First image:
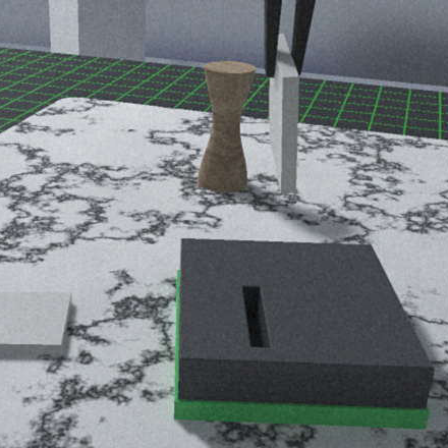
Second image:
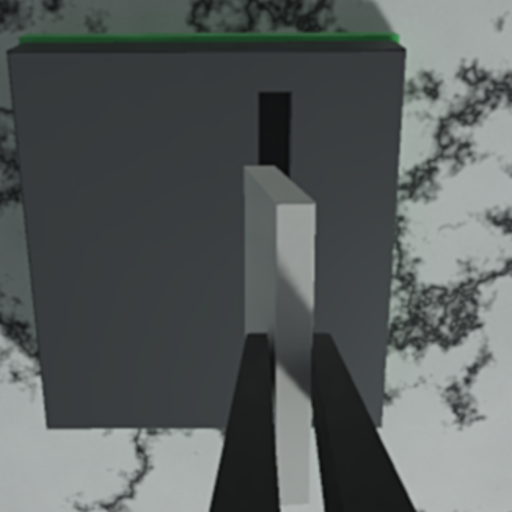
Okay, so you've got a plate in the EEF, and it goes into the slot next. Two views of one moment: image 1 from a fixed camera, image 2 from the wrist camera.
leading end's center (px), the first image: [281, 164]
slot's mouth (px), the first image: [255, 314]
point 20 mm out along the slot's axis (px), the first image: [260, 267]
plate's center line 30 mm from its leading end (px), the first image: [283, 81]
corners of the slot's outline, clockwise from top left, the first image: [242, 285], [260, 286], [271, 347], [251, 346]
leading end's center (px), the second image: [259, 287]
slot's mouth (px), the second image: [273, 187]
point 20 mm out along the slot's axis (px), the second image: [276, 211]
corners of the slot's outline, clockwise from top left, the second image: [258, 92], [290, 92], [287, 274], [257, 275]
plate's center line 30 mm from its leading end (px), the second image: [283, 341]
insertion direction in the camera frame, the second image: [0.00, -0.40, 0.92]
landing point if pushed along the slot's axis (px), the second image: [255, 194]
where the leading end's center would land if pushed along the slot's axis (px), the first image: [266, 312]

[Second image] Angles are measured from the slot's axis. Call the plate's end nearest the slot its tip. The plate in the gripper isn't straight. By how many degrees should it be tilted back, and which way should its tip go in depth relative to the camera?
6°, tip toward the camera

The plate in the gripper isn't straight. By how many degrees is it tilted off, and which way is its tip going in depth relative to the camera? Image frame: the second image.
6°, tip away from the camera

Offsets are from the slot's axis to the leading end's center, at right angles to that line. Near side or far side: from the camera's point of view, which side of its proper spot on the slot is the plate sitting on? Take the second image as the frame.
Far side

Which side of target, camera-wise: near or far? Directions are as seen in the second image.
Far.

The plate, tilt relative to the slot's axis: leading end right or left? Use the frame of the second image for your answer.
left

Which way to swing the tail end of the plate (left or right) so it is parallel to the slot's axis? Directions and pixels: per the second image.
left
